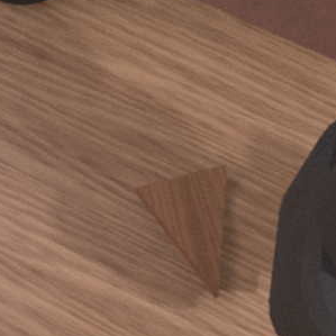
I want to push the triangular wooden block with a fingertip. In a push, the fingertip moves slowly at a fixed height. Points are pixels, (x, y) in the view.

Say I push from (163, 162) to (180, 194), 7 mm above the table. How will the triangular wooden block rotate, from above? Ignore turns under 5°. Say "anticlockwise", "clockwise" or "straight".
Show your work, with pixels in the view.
In the view, it goes mostly down.
The center of mass is at (192, 217).
The push's line passes through the center of mass.
Pushing down, through the center of mass, slides it with almost no turn.
Answer: straight
